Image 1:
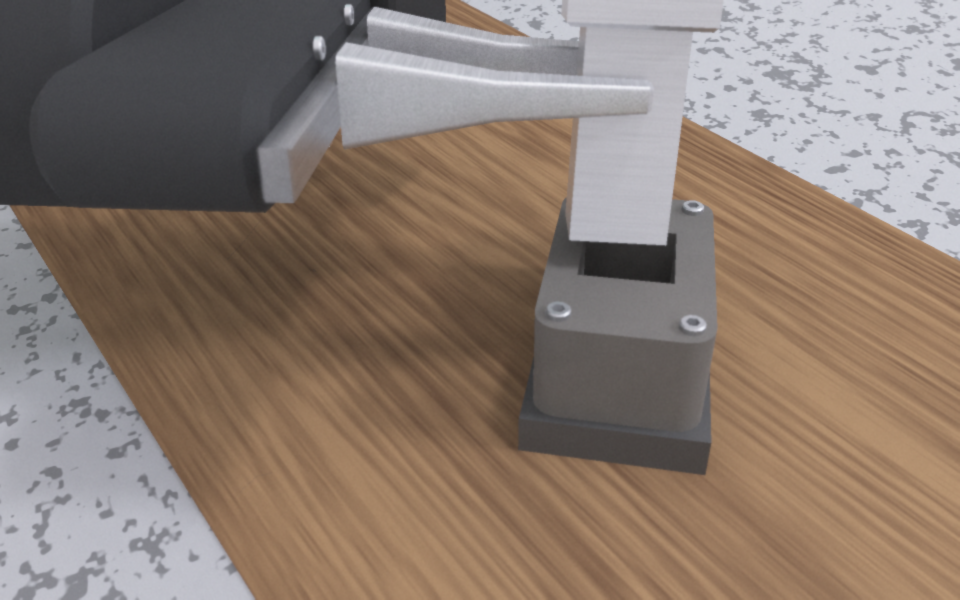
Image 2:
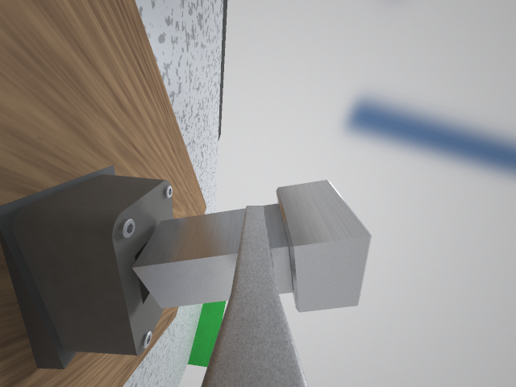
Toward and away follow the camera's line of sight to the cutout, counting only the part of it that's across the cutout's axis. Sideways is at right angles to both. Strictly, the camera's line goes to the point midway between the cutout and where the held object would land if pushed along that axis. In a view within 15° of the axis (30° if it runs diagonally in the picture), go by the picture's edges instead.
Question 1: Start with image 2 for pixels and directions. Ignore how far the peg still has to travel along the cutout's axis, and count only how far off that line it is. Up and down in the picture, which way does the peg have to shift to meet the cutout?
Up
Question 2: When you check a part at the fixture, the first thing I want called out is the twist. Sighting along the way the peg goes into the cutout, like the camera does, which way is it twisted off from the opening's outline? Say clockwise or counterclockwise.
counterclockwise
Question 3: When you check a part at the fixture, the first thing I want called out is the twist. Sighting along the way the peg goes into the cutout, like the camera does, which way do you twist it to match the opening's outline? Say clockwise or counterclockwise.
clockwise
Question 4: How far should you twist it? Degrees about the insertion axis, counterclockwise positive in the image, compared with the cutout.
-8
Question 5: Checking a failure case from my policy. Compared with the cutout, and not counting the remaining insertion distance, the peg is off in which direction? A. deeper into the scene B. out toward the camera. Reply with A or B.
B
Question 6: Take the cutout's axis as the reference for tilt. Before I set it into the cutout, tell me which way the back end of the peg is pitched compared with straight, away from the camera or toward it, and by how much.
Toward the camera by 10°
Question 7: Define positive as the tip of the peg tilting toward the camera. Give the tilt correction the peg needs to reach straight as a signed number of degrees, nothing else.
10
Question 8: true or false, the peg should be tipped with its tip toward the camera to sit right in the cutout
true
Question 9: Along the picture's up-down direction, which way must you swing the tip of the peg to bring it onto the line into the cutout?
Upward
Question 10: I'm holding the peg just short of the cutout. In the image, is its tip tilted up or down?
Down
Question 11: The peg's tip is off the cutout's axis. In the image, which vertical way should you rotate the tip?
Up
